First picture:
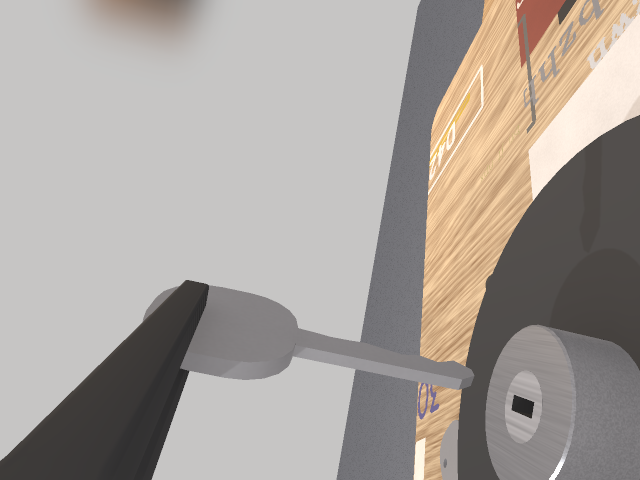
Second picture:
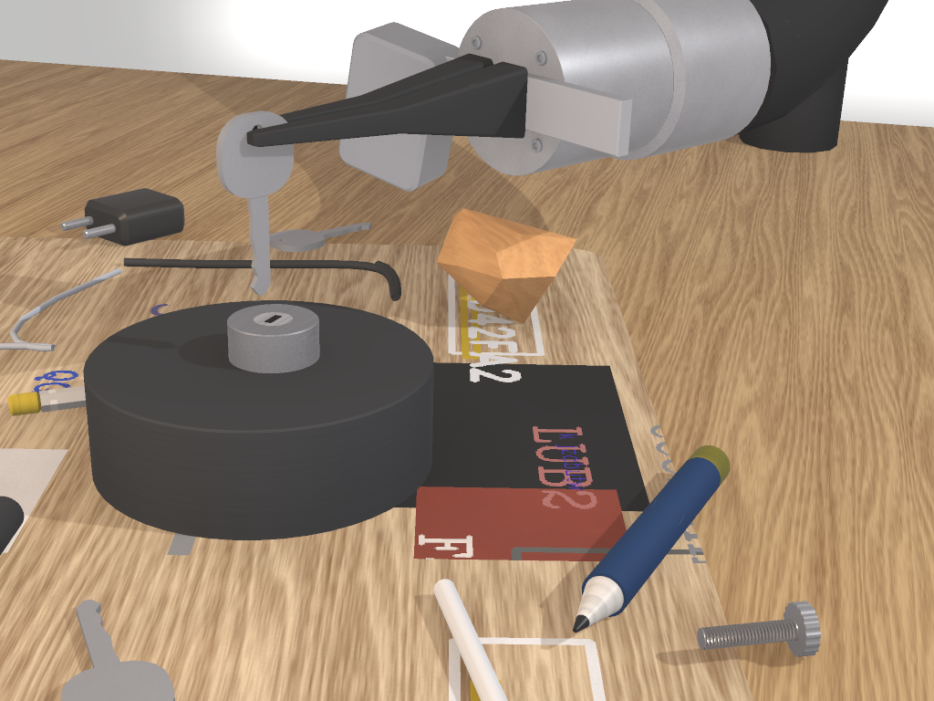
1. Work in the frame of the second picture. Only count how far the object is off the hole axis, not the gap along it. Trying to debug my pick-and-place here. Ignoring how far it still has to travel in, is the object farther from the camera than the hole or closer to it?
Closer
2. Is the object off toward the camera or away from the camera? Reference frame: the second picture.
toward the camera
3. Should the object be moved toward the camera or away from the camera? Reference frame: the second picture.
away from the camera
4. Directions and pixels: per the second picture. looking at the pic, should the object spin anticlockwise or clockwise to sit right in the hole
anticlockwise
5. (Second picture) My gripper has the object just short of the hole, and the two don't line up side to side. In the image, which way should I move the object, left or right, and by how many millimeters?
Right, 4.0 mm
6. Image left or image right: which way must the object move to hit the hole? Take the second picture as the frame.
Image right
